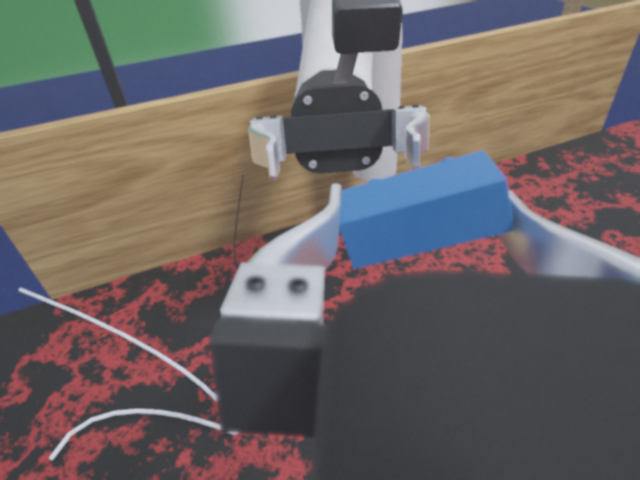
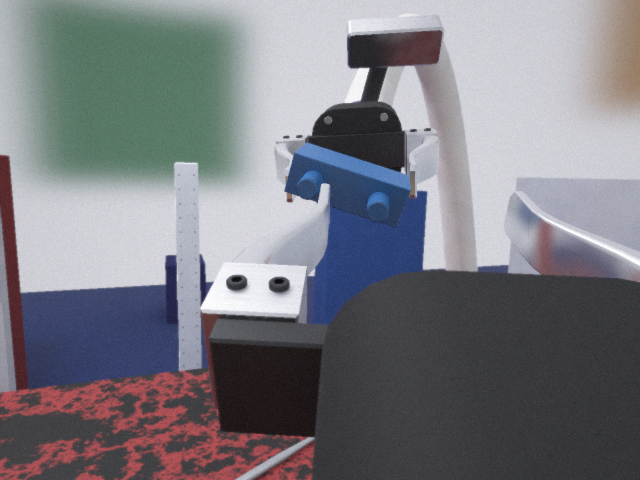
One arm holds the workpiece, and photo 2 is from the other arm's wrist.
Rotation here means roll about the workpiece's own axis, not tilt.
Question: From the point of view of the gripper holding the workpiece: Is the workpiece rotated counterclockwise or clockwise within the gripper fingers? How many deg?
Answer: 20° counterclockwise
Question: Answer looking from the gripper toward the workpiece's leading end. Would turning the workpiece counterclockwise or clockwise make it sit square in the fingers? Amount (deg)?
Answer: 20° clockwise
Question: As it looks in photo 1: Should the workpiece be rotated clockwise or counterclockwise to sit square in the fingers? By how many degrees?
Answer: 20° clockwise
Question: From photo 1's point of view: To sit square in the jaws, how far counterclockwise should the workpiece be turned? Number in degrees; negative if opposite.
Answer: -20
